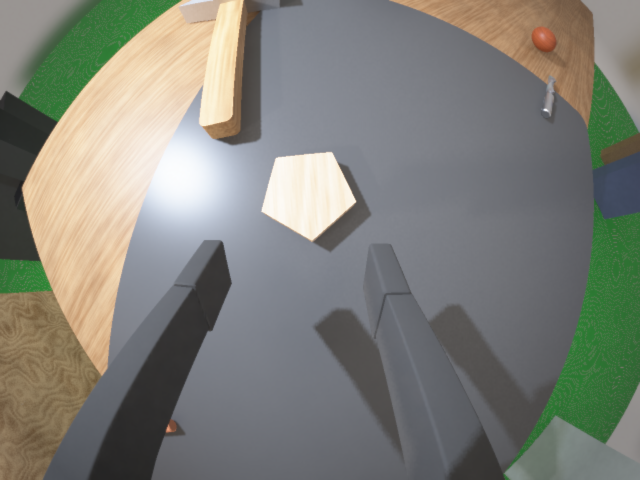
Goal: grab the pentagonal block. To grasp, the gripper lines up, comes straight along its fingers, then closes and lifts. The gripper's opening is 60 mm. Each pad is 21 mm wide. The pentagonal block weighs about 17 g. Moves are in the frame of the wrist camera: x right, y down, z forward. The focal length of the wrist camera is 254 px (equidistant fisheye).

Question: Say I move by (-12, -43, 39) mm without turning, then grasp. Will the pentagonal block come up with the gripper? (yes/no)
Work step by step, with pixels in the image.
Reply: Open fingertips: (233, 185) and (332, 185)
Their height above the table: 23 mm
Way in: clear.
Between the pads: nothing. They close 5 mm short of it.
Answer: no
